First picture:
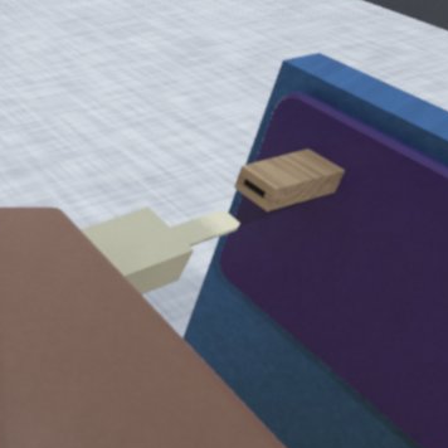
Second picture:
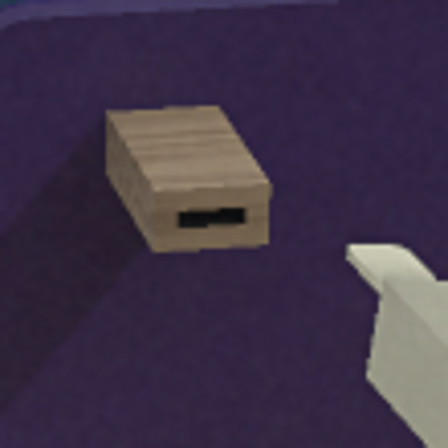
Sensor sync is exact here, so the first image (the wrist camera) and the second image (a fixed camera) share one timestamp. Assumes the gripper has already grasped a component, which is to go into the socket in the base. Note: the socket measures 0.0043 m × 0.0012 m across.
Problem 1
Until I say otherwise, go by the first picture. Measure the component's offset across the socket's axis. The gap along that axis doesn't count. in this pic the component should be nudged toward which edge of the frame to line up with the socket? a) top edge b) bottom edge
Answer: a
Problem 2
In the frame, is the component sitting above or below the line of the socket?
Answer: Below
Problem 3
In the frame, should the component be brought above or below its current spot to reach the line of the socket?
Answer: Above
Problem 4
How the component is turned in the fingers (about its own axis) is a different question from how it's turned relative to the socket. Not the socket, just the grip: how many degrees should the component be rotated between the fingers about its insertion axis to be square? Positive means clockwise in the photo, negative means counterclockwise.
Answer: -7°
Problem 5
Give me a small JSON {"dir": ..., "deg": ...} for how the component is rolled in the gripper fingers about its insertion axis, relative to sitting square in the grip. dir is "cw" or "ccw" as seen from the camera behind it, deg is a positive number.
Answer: {"dir": "cw", "deg": 7}
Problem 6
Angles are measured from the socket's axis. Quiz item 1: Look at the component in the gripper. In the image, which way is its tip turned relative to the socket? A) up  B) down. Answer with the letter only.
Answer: A
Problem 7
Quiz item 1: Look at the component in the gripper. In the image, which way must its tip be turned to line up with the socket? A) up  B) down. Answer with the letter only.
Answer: B
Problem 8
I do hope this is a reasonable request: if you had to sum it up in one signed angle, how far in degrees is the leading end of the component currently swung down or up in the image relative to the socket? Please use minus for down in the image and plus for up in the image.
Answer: +3°
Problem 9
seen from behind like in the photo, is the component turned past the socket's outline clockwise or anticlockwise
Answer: clockwise
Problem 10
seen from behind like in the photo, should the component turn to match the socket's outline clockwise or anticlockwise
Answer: anticlockwise
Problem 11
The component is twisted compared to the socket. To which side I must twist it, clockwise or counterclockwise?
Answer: Counterclockwise
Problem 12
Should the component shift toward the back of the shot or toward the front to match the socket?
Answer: Toward the back
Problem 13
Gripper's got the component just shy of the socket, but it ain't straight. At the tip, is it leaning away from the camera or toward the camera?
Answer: Away
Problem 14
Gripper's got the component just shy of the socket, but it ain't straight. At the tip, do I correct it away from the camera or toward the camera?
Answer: Toward
